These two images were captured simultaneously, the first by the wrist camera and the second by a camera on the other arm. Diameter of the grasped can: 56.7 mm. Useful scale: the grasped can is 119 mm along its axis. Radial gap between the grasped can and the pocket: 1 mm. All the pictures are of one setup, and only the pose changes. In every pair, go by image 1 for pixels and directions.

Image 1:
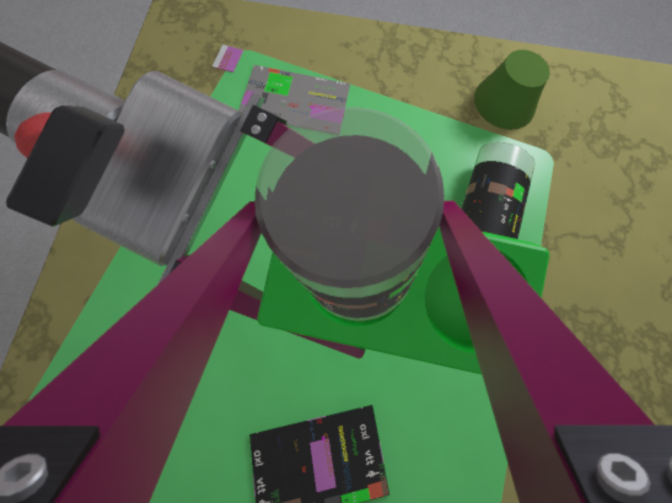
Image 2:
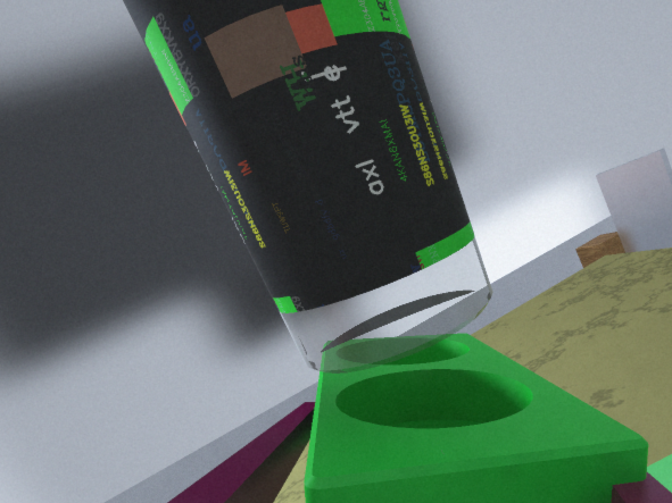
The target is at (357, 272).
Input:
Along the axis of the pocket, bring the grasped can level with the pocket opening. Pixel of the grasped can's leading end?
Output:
(360, 255)

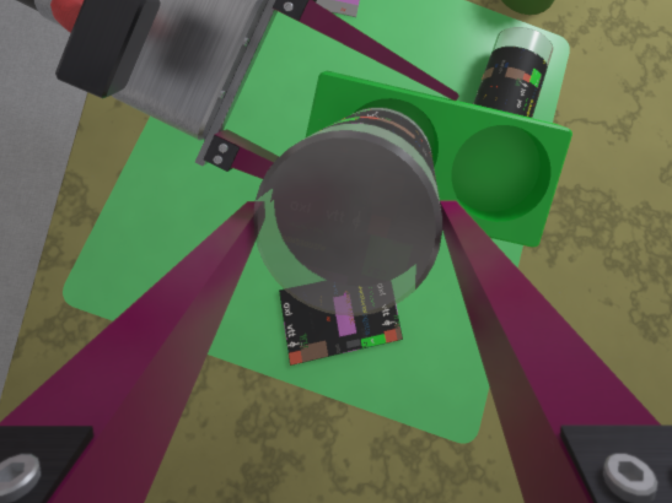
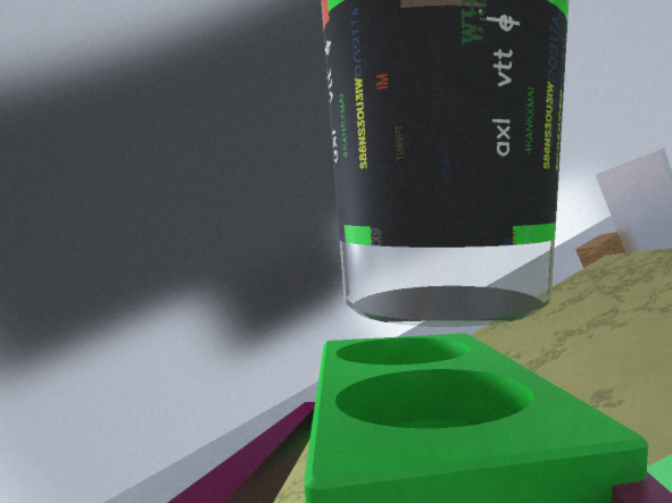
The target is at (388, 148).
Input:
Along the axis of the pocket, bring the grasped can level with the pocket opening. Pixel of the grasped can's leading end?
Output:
(377, 151)

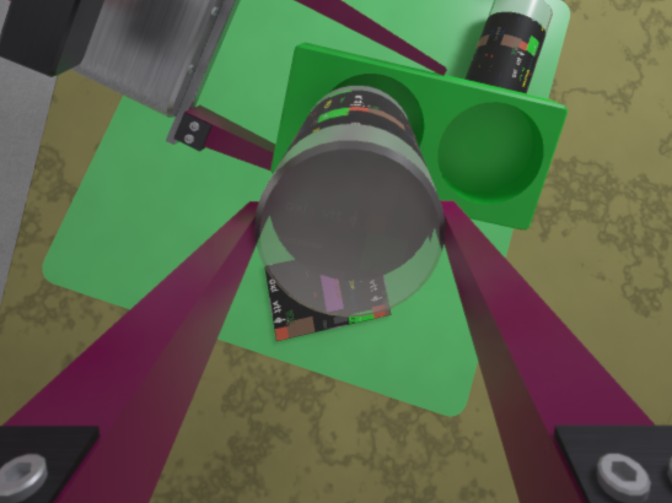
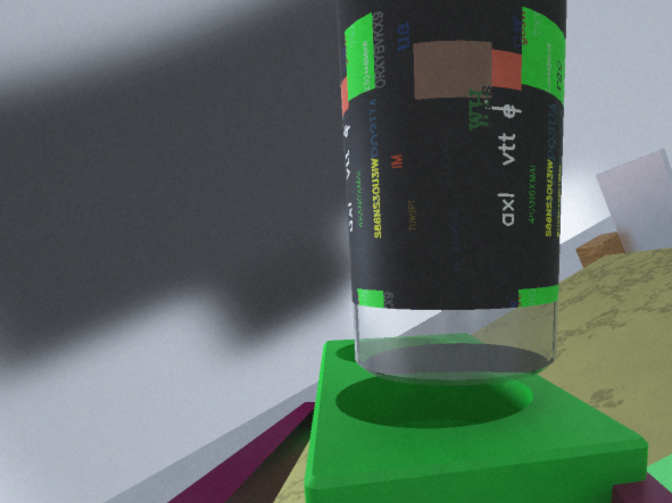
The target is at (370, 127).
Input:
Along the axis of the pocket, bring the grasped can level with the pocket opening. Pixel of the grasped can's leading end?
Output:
(357, 133)

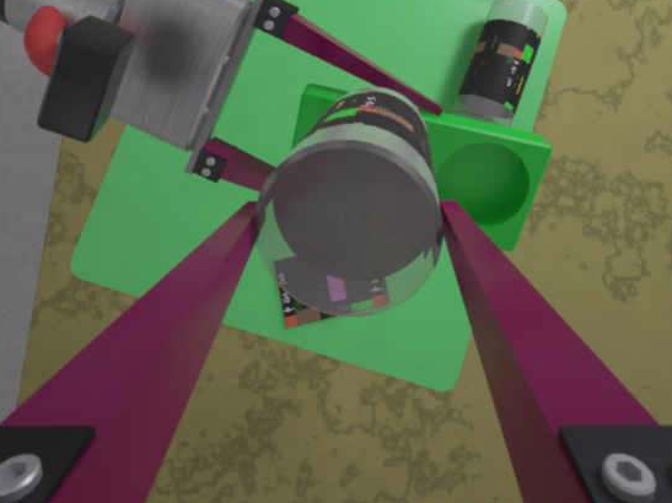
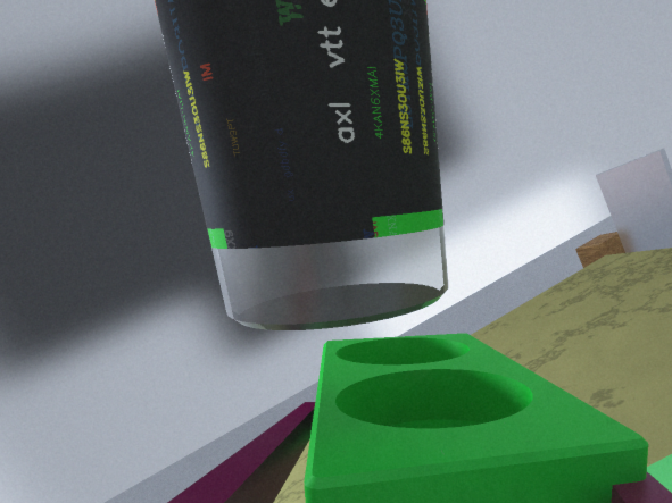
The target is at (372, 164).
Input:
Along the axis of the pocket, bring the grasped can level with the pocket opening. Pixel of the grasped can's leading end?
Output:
(373, 123)

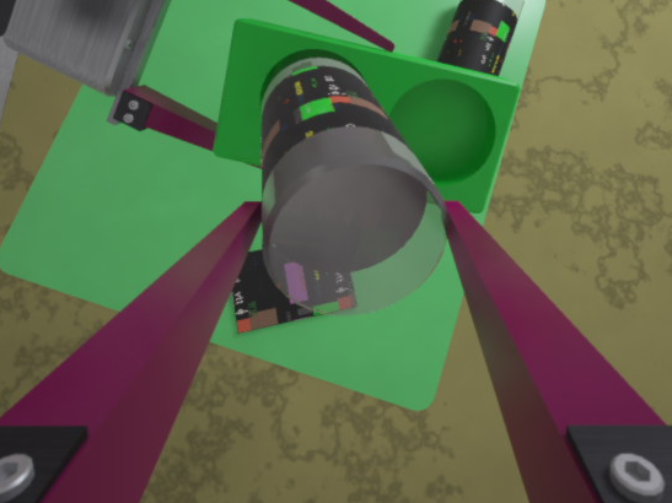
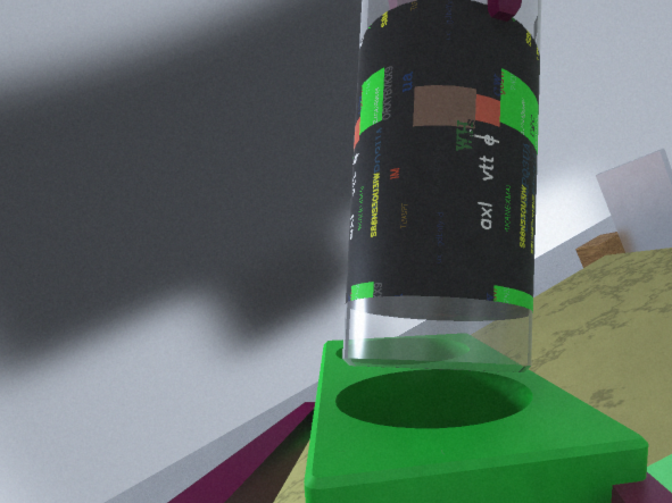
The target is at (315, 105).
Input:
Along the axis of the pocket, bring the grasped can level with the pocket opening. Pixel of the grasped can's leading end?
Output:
(318, 108)

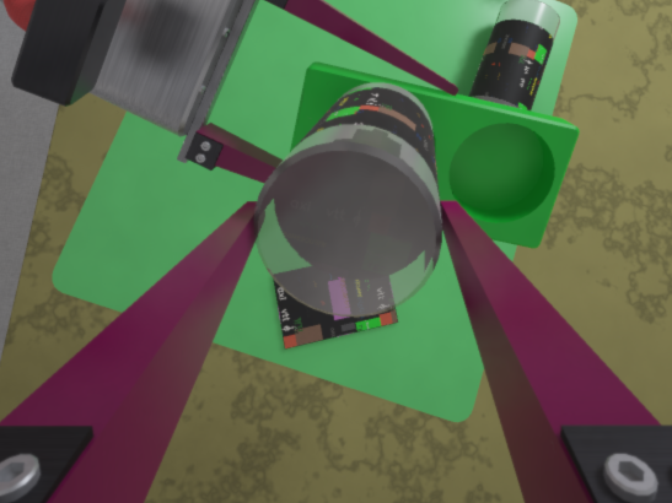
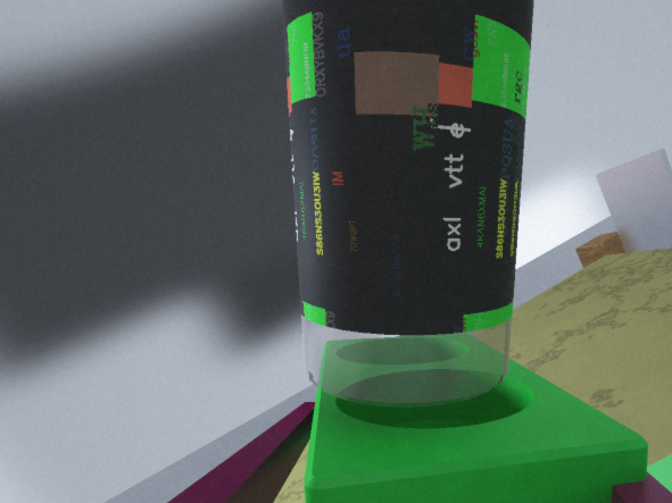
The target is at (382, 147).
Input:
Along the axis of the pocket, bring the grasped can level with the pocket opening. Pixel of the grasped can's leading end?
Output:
(378, 131)
